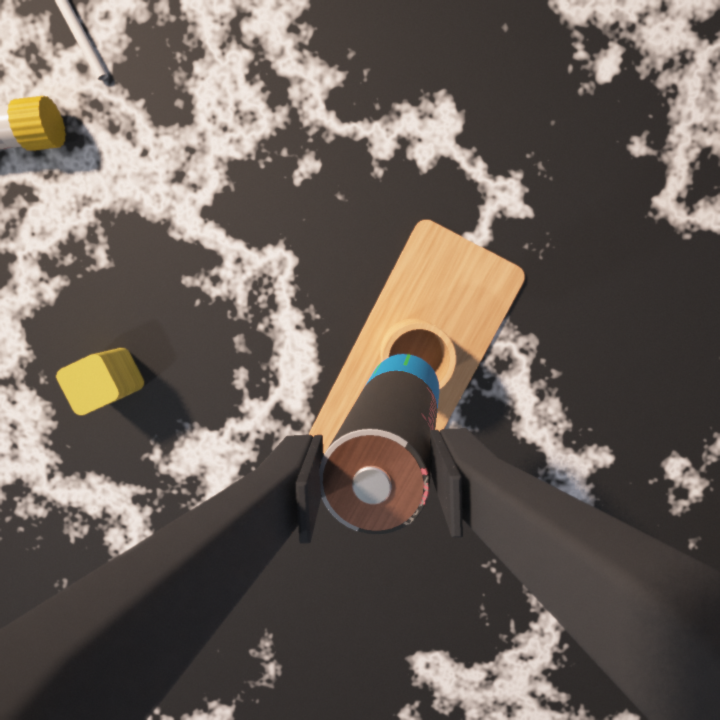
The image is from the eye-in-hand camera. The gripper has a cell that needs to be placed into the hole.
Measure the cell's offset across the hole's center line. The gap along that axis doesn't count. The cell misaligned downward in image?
Yes

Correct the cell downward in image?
No

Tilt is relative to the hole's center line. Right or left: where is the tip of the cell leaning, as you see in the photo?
right

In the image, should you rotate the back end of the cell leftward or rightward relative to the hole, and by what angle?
Rightward, 8.1°

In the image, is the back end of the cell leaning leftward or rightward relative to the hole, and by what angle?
Leftward, 8.1°

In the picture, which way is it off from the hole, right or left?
left

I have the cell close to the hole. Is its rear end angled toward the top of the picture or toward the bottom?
Bottom
